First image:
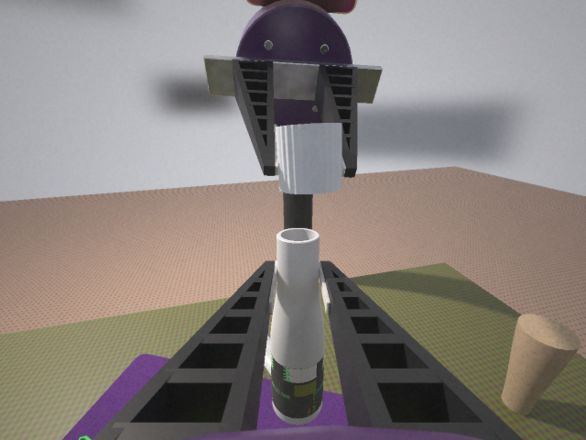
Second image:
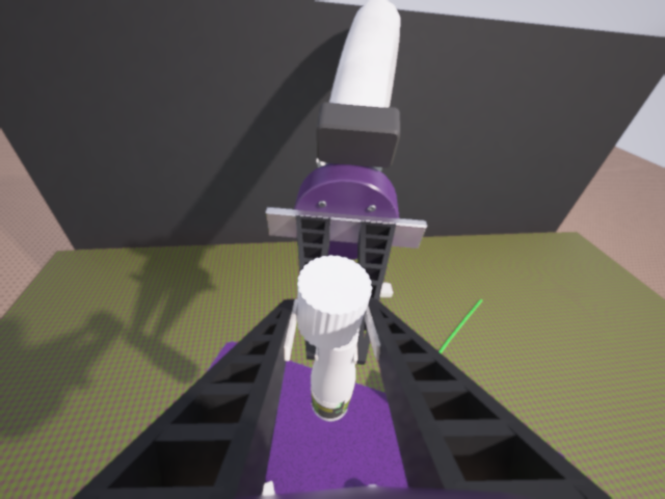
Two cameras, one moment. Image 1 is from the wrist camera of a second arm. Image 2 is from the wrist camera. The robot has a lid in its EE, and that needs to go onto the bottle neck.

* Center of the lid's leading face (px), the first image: x=310, y=188
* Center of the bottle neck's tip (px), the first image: x=298, y=234
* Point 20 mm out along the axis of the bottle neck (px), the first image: x=298, y=187
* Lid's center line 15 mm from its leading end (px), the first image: x=309, y=151
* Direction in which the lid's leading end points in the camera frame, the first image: [0.05, 0.96, 0.29]
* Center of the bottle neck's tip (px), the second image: x=338, y=332
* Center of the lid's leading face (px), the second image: x=328, y=320
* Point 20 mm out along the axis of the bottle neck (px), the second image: x=341, y=307
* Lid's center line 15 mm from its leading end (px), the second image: x=332, y=298
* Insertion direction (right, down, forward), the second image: [-0.05, 0.71, 0.71]
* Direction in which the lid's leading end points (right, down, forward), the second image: [-0.10, 0.70, 0.71]
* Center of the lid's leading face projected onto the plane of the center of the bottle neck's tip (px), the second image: x=326, y=342
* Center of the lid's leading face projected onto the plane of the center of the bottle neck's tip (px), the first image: x=309, y=230
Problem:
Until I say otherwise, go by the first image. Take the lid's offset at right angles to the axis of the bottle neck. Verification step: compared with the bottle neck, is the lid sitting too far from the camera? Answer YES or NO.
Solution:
YES
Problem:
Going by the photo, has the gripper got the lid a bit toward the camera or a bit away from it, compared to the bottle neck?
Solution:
A bit away from the camera, 5.8 mm.
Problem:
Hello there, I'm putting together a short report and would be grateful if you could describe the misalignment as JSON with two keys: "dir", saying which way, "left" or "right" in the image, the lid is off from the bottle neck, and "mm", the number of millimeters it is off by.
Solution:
{"dir": "right", "mm": 4.9}
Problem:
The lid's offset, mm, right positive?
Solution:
4.9 mm
